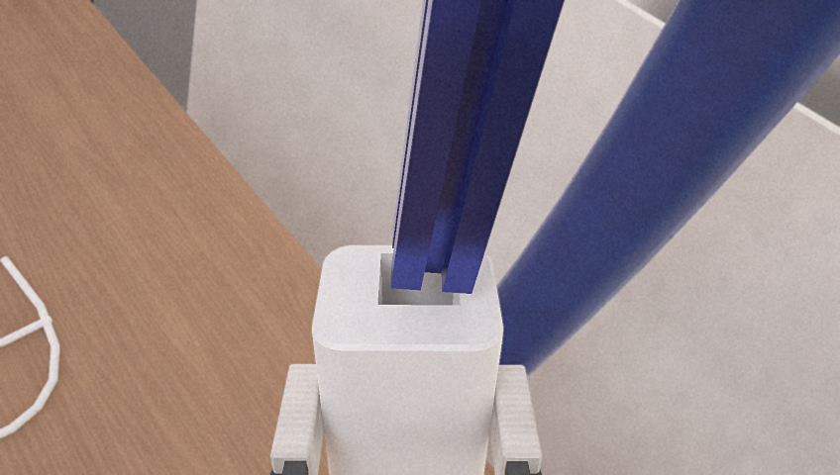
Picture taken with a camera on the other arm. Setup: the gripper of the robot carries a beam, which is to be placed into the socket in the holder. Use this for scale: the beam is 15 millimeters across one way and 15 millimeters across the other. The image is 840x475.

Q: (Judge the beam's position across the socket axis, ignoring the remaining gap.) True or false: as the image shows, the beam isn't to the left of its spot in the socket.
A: True
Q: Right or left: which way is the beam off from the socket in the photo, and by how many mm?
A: Right, 2.2 mm
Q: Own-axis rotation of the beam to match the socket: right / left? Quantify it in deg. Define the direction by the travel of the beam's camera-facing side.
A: left, 0.3 deg
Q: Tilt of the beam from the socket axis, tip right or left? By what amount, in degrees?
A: left, 6.2 deg
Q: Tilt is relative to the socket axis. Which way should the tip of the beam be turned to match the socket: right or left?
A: Right
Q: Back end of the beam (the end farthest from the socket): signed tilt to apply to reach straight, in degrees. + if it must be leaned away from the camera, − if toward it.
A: 12.6°
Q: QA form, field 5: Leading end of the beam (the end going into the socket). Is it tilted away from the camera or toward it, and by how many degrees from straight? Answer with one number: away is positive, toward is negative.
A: 12.6°
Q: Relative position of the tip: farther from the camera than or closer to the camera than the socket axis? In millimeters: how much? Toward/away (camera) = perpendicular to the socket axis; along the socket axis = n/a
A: closer, 0.5 mm
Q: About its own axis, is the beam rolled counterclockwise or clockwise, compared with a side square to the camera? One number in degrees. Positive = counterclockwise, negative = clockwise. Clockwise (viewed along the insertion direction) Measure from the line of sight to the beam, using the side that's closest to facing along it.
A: 10.2
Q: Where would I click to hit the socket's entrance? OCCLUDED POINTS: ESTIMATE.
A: [418, 278]
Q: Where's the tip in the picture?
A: [430, 259]
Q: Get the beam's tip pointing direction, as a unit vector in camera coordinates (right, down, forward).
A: [-0.12, 0.64, 0.76]
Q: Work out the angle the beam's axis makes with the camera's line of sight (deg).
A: 39.2 deg
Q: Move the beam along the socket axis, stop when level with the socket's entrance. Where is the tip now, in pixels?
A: [430, 280]
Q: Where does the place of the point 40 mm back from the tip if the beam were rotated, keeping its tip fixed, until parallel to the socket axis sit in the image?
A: [438, 54]
